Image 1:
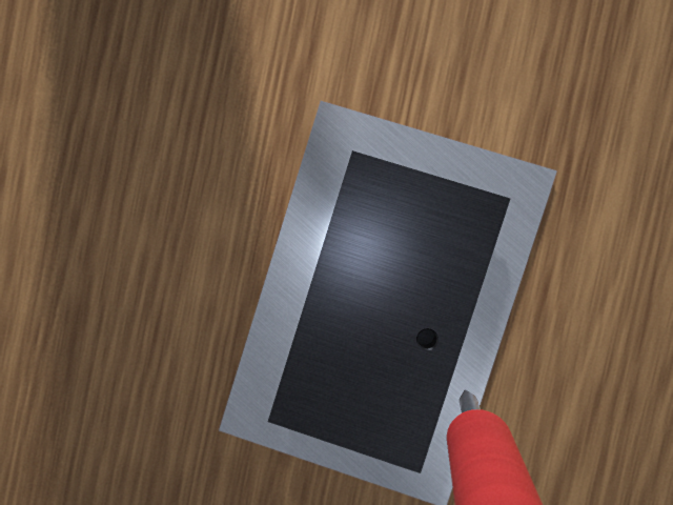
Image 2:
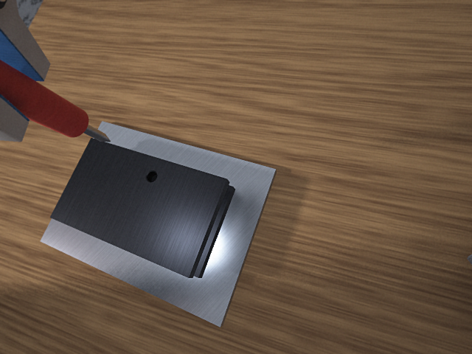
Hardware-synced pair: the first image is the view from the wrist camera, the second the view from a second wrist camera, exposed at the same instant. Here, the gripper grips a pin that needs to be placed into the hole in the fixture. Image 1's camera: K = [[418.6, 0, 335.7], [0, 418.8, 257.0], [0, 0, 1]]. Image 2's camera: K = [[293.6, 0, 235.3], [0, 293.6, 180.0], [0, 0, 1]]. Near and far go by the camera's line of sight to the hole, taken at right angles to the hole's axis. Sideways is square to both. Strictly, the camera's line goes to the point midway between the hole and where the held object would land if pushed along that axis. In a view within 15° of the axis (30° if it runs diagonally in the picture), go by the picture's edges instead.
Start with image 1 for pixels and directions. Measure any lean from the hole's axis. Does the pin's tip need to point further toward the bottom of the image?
Yes
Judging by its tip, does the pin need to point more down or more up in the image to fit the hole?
down
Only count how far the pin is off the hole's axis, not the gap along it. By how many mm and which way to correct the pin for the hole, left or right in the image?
2.1 mm left
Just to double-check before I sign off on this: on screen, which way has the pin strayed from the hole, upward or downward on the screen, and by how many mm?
Downward, 3.1 mm
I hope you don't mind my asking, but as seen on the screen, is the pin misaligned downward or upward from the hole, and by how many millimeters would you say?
Downward, 3.1 mm
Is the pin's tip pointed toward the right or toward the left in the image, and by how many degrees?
Toward the right, 8°
